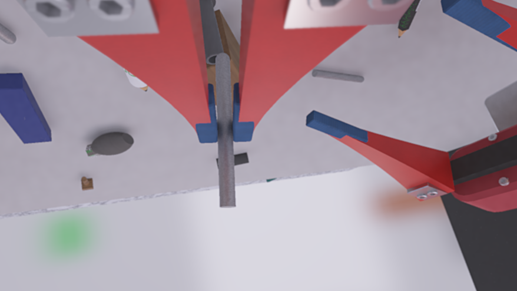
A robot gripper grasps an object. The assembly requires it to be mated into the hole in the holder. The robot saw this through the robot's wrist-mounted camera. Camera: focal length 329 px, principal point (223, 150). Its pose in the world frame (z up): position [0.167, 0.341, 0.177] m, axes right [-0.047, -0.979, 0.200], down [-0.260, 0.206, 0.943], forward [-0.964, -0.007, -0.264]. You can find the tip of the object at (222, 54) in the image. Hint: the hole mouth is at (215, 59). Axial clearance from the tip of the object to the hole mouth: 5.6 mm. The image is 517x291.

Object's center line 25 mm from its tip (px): (224, 105)
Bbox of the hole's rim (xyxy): [208, 55, 222, 63]
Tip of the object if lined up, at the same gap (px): (217, 69)
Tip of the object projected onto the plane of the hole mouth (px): (219, 43)
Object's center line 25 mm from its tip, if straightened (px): (234, 104)
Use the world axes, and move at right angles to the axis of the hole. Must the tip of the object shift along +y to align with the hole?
Yes
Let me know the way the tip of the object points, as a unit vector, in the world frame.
[-0.02, -0.17, -0.99]
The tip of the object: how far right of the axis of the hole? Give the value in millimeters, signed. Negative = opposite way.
3.8
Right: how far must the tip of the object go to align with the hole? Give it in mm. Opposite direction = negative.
-3.8
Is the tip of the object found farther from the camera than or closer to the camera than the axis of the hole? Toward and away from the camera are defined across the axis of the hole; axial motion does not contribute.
Closer
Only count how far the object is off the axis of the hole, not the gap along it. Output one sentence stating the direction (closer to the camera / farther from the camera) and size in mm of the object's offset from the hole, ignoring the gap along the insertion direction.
The object is 12.5 mm closer to the camera.
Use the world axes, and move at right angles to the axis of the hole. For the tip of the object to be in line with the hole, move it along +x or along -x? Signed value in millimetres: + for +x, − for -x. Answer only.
-12.7
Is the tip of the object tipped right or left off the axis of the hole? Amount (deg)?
10° right
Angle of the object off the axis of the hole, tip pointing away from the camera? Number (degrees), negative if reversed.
1
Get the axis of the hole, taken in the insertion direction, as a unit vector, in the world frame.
[0.00, 0.00, -1.00]
